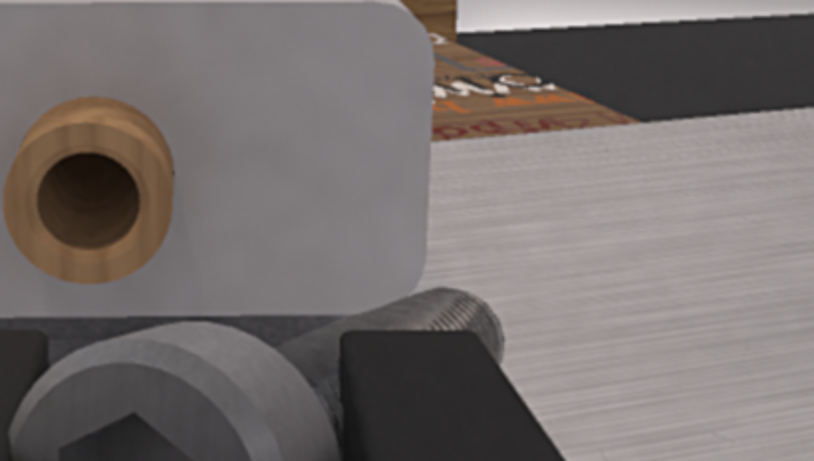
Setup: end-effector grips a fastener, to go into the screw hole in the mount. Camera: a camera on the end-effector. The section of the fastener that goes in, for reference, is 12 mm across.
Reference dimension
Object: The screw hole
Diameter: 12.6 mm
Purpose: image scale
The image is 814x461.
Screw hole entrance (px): [87, 204]
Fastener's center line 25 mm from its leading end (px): [380, 378]
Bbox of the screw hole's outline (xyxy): [35, 155, 139, 253]
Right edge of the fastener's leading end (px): [503, 337]
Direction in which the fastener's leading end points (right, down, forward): [0.41, 0.02, 0.91]
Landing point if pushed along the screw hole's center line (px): [413, 263]
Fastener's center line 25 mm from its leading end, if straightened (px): [504, 459]
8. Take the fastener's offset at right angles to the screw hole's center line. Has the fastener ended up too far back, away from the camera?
Yes
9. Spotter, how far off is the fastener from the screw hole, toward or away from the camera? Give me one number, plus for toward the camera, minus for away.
-13.2 mm
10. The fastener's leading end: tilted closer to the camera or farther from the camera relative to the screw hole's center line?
Farther
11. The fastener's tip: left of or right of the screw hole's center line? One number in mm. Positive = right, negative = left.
38.2
